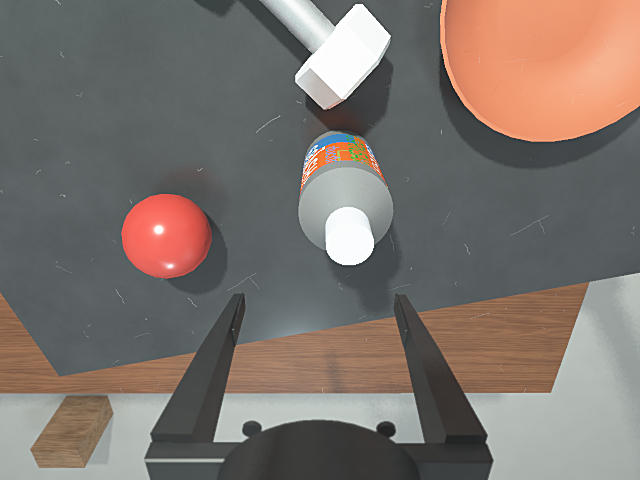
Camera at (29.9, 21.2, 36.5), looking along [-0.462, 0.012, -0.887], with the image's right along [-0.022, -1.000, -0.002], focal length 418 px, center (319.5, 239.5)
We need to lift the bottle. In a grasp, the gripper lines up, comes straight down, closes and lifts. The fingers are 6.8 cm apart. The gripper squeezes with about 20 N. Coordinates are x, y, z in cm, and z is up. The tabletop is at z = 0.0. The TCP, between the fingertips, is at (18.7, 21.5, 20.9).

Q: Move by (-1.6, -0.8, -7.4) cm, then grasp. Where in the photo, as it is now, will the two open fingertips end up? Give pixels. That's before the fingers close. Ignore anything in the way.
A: (278, 251) and (386, 252)

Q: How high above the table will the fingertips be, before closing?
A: 13.5 cm

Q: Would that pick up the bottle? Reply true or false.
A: false
